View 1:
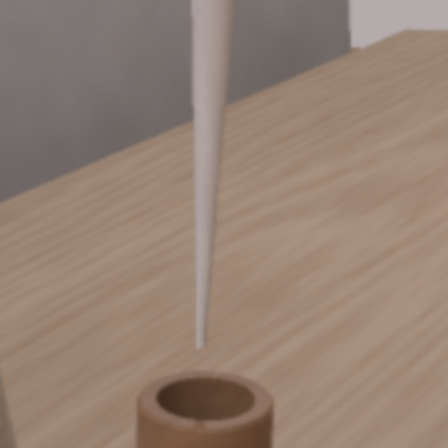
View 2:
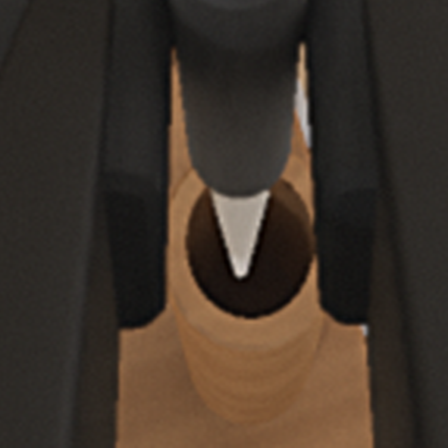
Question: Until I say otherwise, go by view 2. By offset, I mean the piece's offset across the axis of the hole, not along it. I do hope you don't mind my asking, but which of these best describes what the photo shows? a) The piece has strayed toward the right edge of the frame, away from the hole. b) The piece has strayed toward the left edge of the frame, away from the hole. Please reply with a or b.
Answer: b
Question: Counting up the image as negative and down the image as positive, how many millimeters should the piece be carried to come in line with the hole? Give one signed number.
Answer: -2.9 mm
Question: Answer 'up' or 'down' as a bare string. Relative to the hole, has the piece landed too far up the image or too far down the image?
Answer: down
